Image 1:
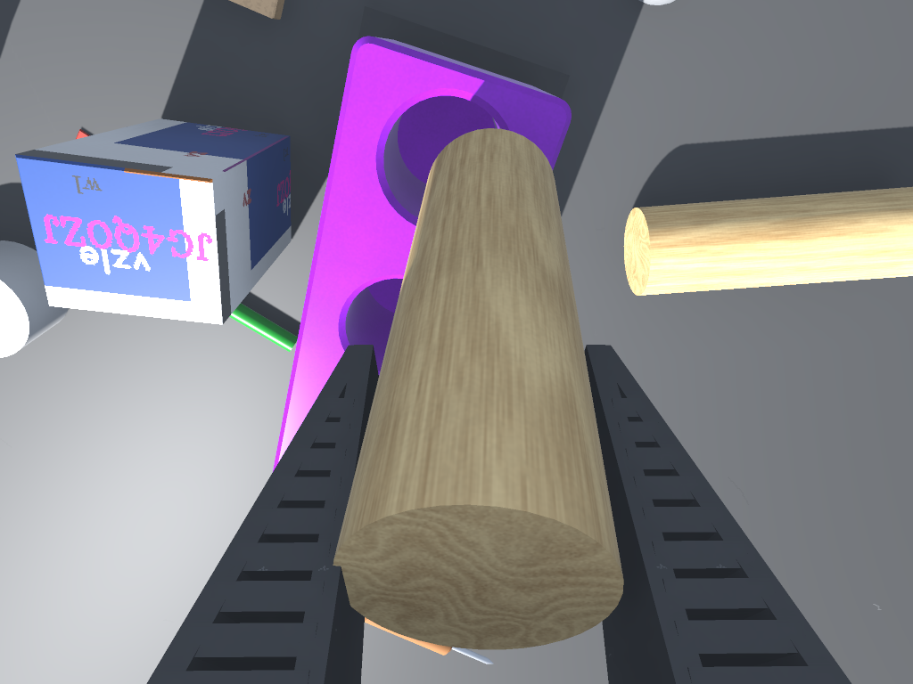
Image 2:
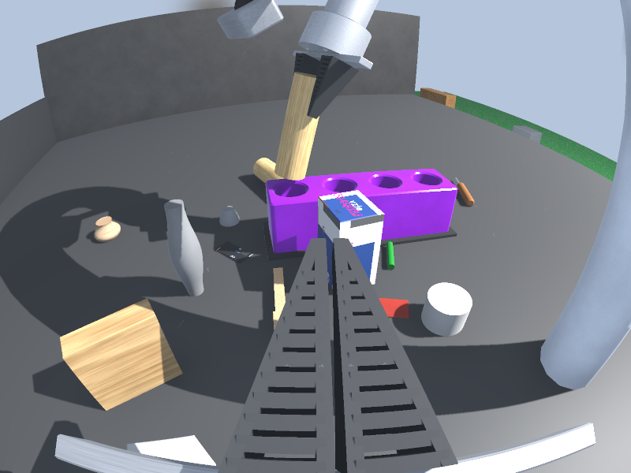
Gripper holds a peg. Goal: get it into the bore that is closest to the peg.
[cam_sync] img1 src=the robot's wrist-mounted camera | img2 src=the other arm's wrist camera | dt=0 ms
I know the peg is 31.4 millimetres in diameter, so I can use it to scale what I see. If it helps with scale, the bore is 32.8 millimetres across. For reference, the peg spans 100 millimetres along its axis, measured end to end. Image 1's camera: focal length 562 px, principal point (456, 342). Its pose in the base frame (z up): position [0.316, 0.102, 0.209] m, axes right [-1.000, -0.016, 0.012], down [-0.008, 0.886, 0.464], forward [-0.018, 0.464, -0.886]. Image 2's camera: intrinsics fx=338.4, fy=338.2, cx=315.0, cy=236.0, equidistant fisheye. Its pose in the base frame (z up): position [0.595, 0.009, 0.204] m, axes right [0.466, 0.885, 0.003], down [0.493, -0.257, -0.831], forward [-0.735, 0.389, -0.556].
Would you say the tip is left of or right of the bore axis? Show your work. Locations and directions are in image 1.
Tip at (490, 192), bore at (446, 164)
Gap along the axis ≈ 11.3 mm
Pushed straight in, it lands at (487, 183)
Its miss has a component of 41.8 px right
Scale that way ≈ 3.82 px/mm
Offset = 41.8 / 3.82 = 10.9 mm
Final answer: right

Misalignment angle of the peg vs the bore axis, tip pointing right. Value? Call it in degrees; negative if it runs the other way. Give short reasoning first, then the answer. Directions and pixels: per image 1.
Tip at (490, 192)
50 mm back along its center line: (486, 314)
If it were straight, that would be at (510, 261)
The difference has a component of 21.6 px left
At about 5.8 px/mm, that's 21.6 / 5.8 = 3.7 mm
Its back end leans asin(3.7 / 50) = 4° that way, so its tip points right
Final answer: 4

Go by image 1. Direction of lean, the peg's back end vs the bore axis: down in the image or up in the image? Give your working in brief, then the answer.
Tip at (490, 192)
50 mm back along its center line: (486, 314)
If it were straight, that would be at (510, 261)
The difference has a component of 56.1 px down in the image
At about 5.4 px/mm, that's 56.1 / 5.4 = 10.4 mm
Its back end leans asin(10.4 / 50) = 12° that way, so its tip points up in the image
Final answer: down

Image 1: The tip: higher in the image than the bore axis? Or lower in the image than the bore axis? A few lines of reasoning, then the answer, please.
Tip at (490, 192), bore at (446, 164)
Gap along the axis ≈ 11.3 mm
Pushed straight in, it lands at (487, 183)
Its miss has a component of 18.3 px down in the image
Scale that way ≈ 3.91 px/mm
Offset = 18.3 / 3.91 = 4.7 mm
Final answer: lower
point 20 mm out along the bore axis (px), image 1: (445, 181)
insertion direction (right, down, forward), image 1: [-0.01, -0.46, 0.89]
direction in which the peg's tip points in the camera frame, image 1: [0.06, -0.64, 0.77]
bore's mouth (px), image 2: (290, 188)
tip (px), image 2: (289, 173)
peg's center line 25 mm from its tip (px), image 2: (294, 150)
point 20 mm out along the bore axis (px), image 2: (289, 170)
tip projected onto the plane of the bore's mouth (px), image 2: (290, 183)
